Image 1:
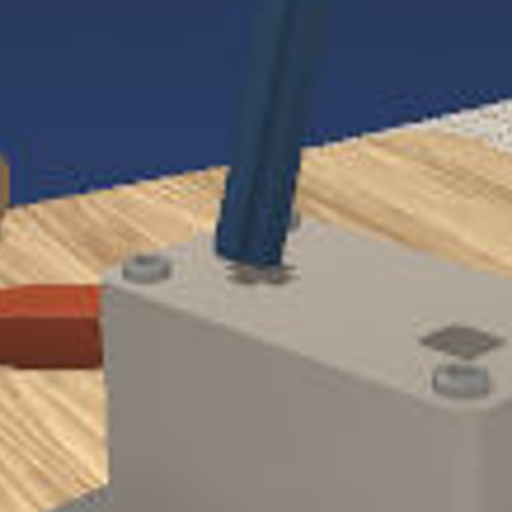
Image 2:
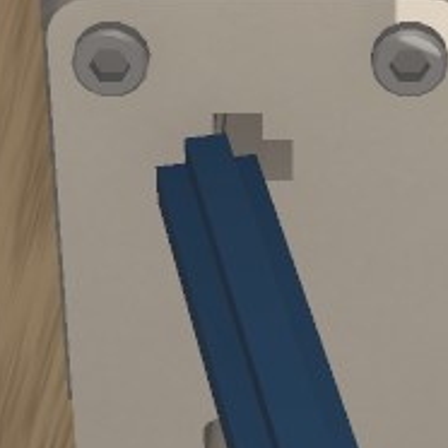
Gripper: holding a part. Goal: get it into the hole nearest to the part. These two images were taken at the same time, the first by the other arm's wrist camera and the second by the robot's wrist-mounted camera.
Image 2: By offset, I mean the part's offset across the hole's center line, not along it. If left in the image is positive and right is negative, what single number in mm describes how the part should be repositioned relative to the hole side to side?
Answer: -2.7 mm

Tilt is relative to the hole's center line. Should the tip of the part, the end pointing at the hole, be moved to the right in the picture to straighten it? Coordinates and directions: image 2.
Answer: Yes

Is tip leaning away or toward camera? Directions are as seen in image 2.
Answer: toward

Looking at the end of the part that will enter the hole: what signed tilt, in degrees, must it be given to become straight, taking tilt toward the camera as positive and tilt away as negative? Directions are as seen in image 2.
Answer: -2°
